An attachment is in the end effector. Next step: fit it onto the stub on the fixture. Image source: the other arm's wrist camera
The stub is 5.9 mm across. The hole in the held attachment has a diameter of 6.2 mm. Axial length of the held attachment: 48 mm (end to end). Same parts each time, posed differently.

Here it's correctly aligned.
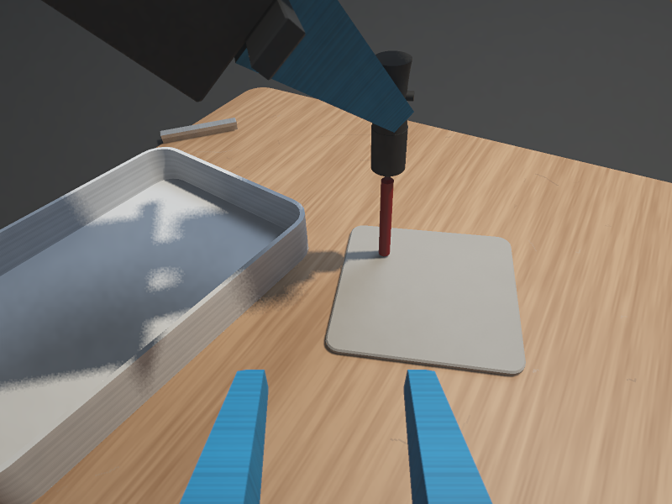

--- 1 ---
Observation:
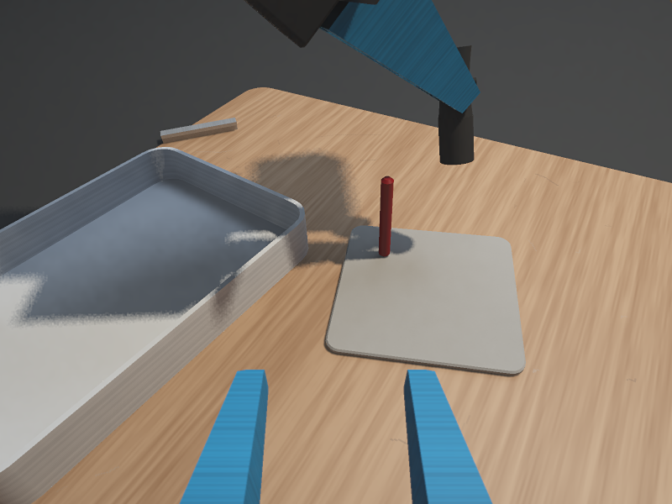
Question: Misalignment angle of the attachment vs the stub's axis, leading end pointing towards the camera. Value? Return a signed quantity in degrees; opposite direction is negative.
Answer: 20
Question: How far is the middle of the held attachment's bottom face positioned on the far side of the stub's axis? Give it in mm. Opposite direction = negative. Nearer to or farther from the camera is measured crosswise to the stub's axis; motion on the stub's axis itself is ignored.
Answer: 14
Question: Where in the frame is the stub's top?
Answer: (387, 178)
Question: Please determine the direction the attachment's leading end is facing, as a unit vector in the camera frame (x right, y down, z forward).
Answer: [0.12, 0.92, 0.37]

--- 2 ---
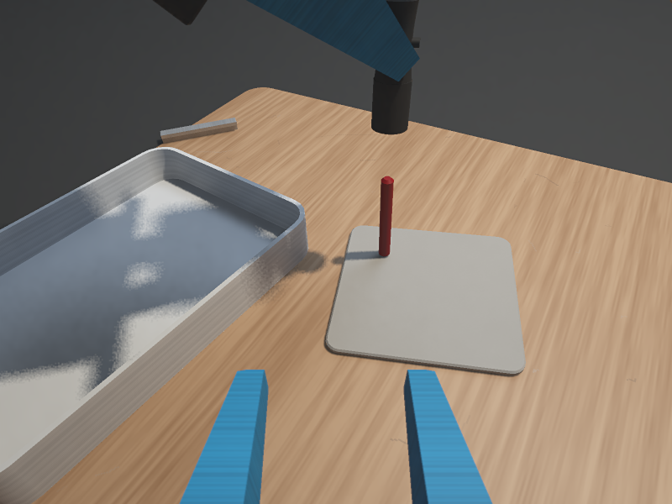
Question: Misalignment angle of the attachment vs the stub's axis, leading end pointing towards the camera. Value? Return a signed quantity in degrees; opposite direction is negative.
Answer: 7
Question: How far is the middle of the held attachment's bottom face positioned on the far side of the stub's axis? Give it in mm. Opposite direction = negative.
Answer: 0
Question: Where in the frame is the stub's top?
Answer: (387, 178)
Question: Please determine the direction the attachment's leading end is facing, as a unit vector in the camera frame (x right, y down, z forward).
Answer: [0.00, 0.81, 0.58]

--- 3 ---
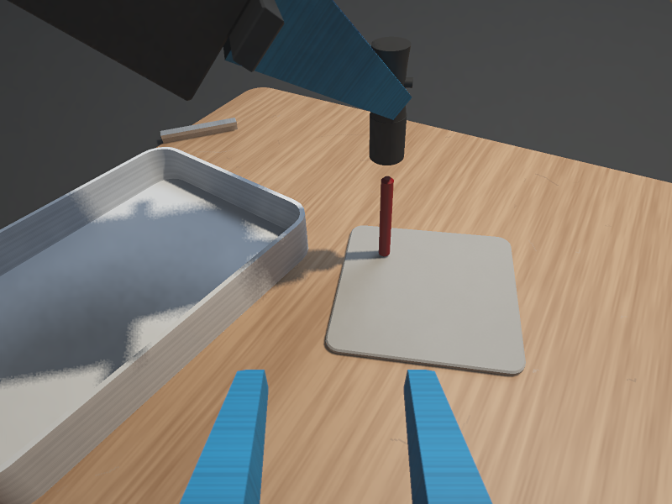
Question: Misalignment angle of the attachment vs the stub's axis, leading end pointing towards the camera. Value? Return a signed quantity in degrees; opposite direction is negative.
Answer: 0
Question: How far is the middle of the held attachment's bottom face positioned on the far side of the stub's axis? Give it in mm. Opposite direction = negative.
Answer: 1
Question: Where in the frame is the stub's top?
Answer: (387, 178)
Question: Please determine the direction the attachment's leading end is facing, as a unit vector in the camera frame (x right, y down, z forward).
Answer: [0.04, 0.73, 0.68]

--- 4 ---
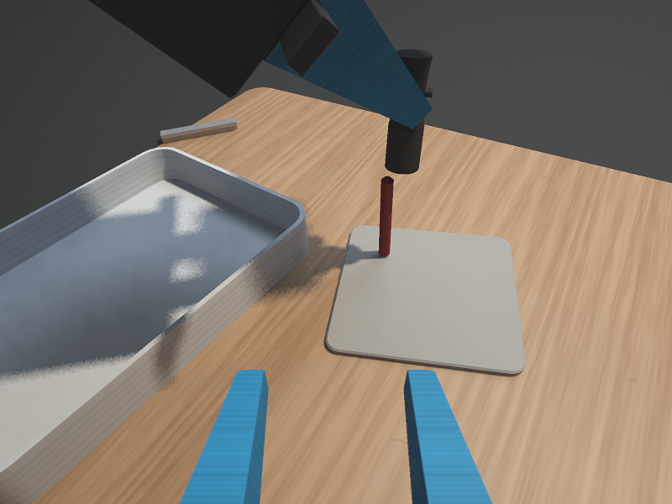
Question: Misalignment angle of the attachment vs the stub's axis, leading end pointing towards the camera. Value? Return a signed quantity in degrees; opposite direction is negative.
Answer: 8
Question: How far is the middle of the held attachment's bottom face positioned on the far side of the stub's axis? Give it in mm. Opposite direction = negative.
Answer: 2
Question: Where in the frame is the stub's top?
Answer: (387, 178)
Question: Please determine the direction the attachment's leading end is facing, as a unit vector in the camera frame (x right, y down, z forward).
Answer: [-0.02, 0.82, 0.58]

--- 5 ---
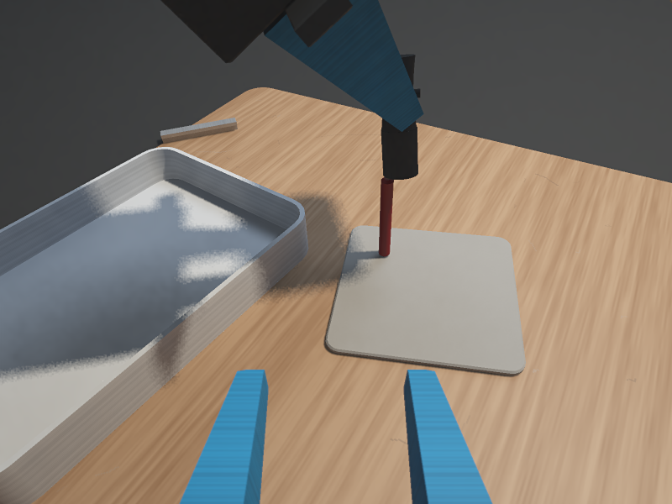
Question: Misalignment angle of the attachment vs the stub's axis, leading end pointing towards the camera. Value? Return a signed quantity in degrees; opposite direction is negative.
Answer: 17
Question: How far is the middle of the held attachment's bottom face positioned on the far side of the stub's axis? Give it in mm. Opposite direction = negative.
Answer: -4
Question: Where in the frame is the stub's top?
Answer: (387, 178)
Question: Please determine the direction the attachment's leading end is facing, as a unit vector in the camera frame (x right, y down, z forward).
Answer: [0.09, 0.90, 0.43]

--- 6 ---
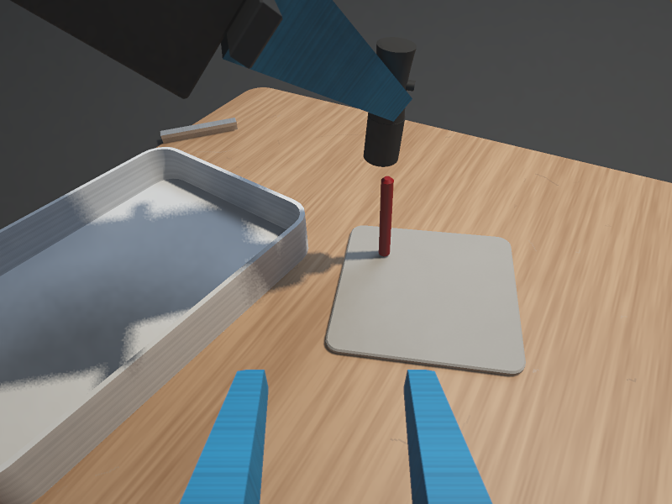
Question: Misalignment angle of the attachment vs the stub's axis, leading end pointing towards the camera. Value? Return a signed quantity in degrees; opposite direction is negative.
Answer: 0
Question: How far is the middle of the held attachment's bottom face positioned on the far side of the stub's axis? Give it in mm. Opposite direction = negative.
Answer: -1
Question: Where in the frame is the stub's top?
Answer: (387, 178)
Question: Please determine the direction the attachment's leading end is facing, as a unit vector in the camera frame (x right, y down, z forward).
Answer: [-0.06, 0.72, 0.69]

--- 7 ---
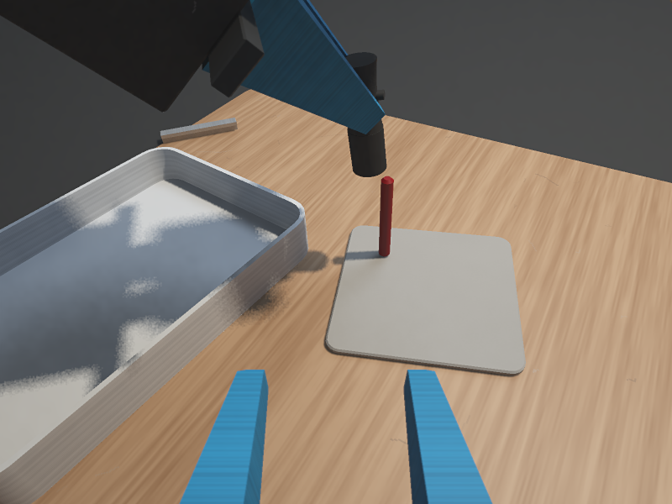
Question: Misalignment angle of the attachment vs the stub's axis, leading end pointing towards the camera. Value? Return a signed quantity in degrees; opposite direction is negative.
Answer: 1
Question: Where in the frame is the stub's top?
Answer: (387, 178)
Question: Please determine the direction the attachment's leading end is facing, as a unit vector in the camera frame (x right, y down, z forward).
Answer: [0.14, 0.74, 0.66]
